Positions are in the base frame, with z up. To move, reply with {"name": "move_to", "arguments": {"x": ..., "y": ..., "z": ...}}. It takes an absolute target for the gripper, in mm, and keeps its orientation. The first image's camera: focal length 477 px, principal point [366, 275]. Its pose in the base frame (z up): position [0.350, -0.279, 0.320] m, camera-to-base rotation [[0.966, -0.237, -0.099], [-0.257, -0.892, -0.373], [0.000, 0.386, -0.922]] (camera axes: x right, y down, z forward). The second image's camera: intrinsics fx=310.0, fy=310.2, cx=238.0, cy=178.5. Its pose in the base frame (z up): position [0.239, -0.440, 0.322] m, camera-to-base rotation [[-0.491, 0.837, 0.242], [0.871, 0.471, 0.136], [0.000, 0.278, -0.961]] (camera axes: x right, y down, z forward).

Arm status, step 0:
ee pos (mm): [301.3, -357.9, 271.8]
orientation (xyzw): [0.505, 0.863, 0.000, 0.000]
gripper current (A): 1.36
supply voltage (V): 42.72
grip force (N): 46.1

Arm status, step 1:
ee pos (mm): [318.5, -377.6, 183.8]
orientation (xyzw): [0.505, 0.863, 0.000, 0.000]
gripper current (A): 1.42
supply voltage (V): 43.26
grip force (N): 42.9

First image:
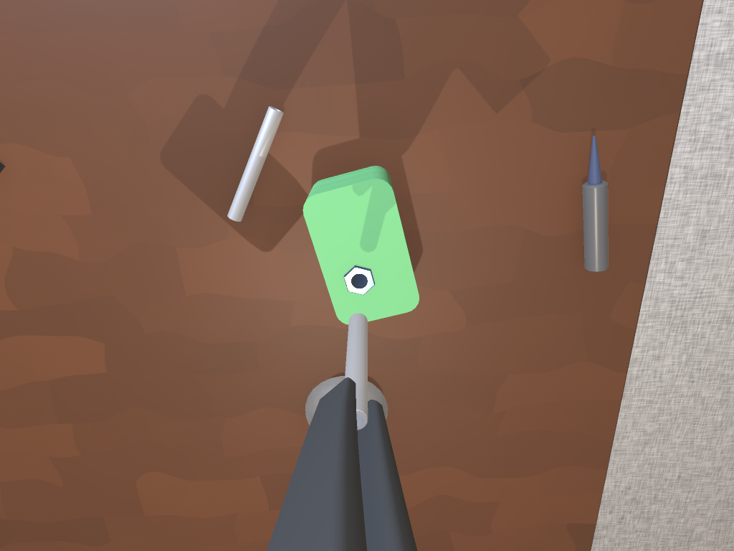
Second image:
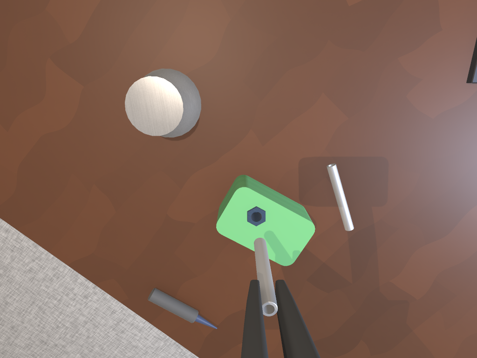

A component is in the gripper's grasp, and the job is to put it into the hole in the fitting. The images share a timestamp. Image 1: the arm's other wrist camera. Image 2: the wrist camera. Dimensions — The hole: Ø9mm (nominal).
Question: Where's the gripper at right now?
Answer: [318.5, -377.6, 183.8]
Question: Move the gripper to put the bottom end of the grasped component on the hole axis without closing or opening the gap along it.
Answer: {"name": "move_to", "arguments": {"x": 318.3, "y": -377.6, "z": 183.8}}
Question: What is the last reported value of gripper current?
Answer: 1.42 A
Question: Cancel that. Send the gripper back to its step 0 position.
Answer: {"name": "move_to", "arguments": {"x": 301.3, "y": -357.9, "z": 271.8}}
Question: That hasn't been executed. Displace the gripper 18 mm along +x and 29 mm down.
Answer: {"name": "move_to", "arguments": {"x": 336.5, "y": -377.6, "z": 154.8}}
